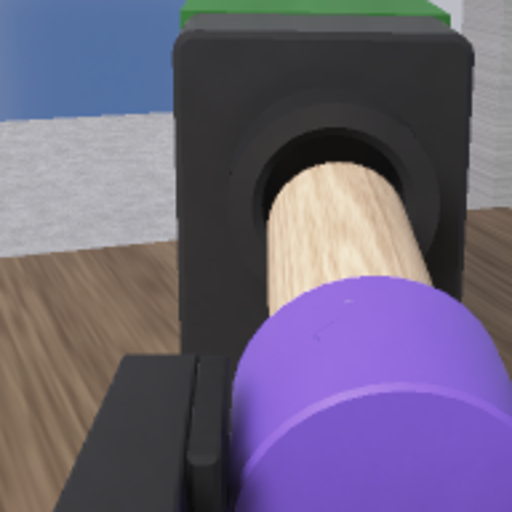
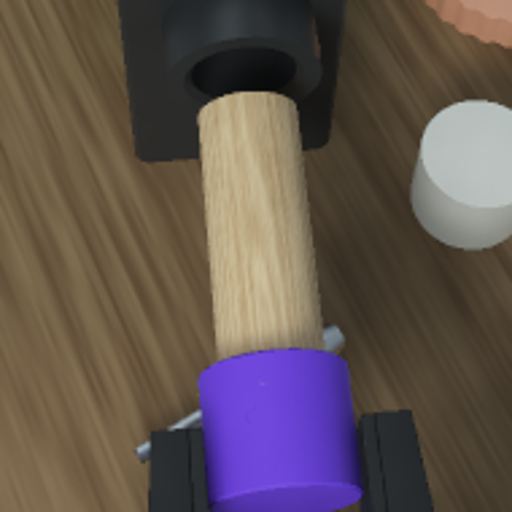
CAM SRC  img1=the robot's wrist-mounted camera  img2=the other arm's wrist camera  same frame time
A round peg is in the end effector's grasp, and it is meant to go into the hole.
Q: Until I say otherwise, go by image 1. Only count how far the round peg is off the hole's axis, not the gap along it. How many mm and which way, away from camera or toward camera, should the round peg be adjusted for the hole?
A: 1.0 mm toward the camera.
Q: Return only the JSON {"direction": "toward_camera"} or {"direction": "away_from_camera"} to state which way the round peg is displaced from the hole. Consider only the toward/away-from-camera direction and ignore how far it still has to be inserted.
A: {"direction": "away_from_camera"}
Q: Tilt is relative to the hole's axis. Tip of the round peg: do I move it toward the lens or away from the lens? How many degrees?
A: Away from the lens, 3°
